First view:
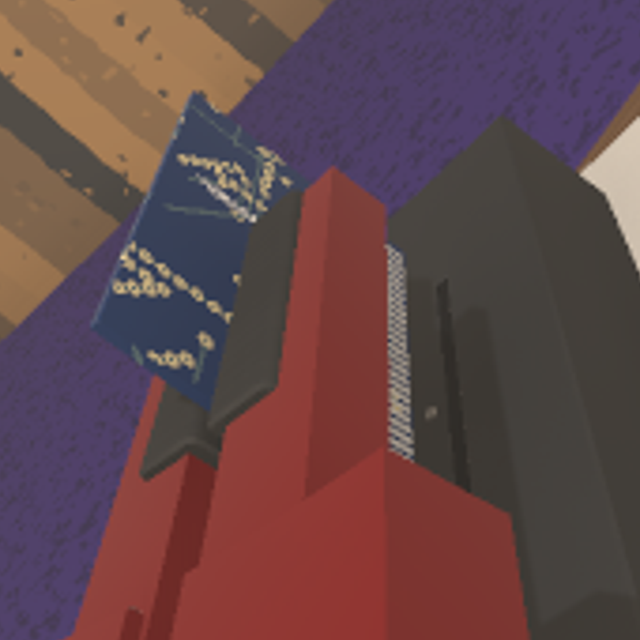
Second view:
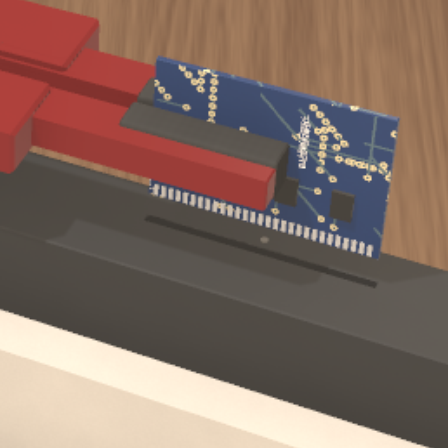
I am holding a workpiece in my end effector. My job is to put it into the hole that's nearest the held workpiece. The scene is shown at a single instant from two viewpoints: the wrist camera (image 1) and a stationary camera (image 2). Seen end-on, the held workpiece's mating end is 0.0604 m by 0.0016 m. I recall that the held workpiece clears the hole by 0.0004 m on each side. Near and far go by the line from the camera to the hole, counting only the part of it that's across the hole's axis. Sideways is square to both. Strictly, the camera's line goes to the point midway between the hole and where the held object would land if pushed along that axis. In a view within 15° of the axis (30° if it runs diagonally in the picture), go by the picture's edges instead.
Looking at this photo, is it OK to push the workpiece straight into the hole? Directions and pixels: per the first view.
Yes. It's lined up and straight, so guide it straight in.
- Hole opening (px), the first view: (453, 397)
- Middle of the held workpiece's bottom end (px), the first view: (406, 369)
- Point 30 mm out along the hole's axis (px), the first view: (285, 286)
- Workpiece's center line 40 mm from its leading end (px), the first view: (172, 203)
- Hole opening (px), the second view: (258, 250)
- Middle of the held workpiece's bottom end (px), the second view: (261, 224)
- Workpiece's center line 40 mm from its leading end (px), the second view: (274, 98)
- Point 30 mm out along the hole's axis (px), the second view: (267, 159)
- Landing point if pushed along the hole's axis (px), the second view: (259, 249)
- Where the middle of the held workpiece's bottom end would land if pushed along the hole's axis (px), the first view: (452, 397)
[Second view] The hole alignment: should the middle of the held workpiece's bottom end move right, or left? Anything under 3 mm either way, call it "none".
none
